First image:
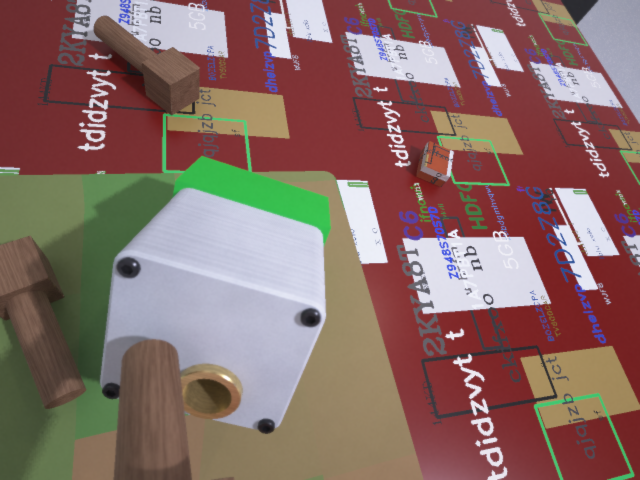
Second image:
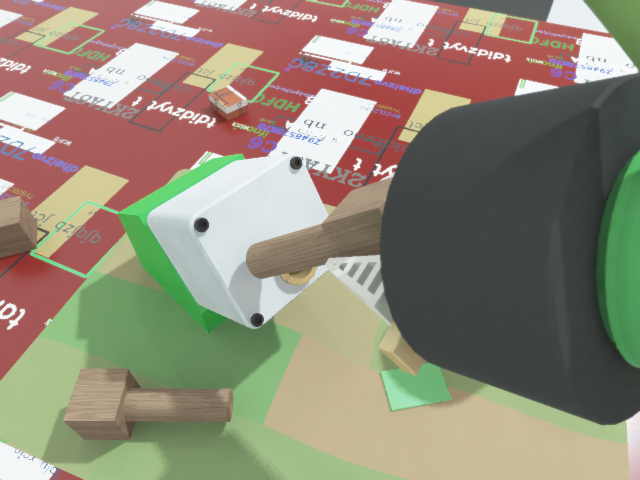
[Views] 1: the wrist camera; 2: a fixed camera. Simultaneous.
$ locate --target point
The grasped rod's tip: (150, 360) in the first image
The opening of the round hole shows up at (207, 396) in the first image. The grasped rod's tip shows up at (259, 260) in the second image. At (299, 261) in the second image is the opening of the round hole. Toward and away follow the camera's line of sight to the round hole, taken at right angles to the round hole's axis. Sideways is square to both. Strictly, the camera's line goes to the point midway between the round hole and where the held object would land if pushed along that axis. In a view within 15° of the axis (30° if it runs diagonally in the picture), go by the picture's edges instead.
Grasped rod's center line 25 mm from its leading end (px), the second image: (298, 250)
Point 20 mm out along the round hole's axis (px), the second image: (323, 266)
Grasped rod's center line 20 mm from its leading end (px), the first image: (151, 406)
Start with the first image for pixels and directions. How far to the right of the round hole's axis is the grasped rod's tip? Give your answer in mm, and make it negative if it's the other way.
-23
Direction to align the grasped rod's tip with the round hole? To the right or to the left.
Right
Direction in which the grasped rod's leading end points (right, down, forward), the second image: [-0.76, 0.20, 0.62]
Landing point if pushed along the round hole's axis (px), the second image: (255, 259)
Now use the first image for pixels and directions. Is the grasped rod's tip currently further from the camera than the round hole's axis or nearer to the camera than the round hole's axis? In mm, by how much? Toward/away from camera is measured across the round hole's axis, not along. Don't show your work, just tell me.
13 mm nearer
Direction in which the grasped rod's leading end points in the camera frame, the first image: [-0.36, -0.45, 0.82]
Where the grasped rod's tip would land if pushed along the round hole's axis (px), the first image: (155, 351)
